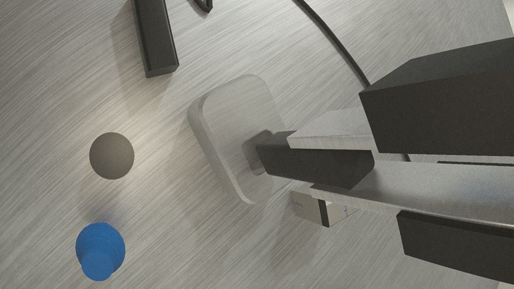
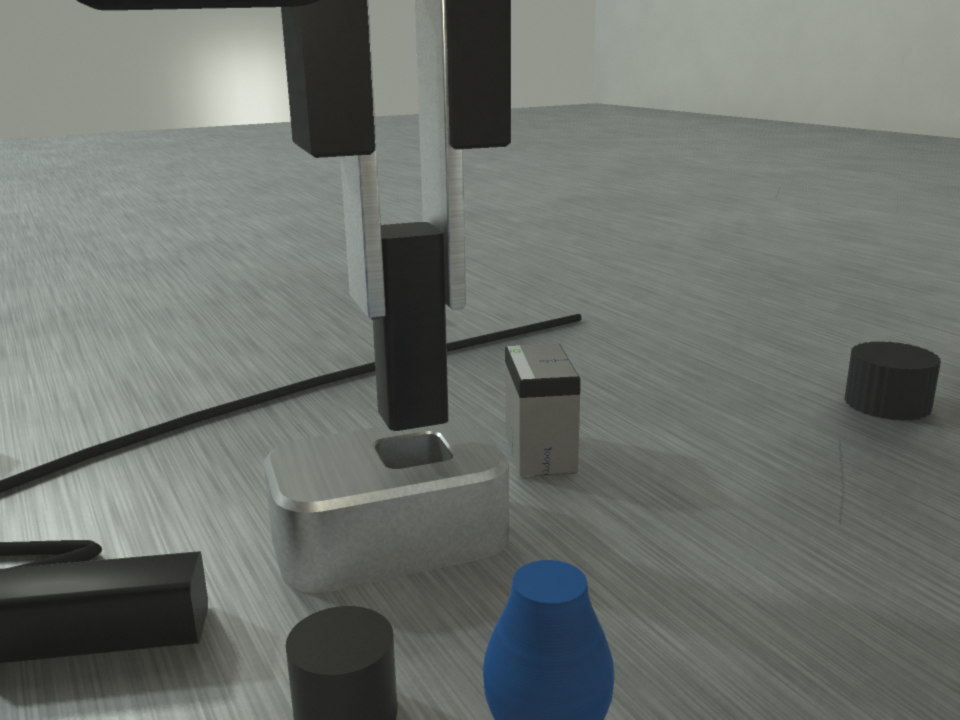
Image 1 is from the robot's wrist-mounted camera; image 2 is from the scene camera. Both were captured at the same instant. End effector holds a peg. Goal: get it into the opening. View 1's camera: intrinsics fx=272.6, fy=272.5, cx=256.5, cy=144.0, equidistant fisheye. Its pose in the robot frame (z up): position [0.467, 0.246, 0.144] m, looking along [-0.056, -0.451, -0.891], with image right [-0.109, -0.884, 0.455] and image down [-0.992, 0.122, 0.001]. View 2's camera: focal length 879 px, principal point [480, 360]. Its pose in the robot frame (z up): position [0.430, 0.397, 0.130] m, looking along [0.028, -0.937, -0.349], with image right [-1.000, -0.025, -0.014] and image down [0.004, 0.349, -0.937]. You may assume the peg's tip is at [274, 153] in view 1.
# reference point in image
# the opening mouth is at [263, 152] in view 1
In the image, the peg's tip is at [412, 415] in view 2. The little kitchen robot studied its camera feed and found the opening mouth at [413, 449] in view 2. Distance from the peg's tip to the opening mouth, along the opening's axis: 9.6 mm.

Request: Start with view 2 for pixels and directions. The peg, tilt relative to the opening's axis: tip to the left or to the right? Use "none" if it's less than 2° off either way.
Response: none
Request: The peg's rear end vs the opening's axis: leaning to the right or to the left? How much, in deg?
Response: 0°
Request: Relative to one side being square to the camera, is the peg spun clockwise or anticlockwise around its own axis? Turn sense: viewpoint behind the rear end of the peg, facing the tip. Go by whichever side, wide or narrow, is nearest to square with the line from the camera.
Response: Anticlockwise
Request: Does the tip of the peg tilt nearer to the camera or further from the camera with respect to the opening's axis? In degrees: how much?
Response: 0°
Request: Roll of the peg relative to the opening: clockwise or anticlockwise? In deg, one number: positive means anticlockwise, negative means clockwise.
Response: 0
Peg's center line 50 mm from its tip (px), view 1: [354, 157]
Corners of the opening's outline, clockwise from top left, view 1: [240, 145], [269, 127], [284, 159], [256, 178]
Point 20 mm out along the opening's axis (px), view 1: [285, 153]
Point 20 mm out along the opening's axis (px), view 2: [410, 380]
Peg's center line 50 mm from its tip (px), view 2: [404, 231]
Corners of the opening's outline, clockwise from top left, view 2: [372, 440], [436, 430], [456, 457], [388, 469]
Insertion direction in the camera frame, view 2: [0.01, 0.94, 0.35]
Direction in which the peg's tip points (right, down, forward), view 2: [0.01, 0.94, 0.35]
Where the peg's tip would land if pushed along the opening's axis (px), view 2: [414, 447]
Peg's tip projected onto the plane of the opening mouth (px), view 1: [265, 152]
